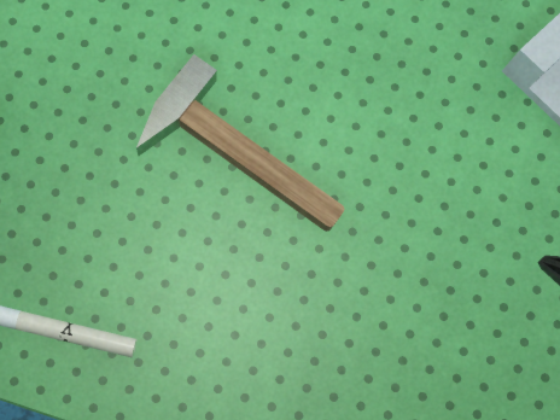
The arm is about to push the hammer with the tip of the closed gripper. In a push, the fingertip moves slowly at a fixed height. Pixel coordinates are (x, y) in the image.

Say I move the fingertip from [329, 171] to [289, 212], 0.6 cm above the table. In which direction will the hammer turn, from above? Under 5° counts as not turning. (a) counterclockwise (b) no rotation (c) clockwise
c
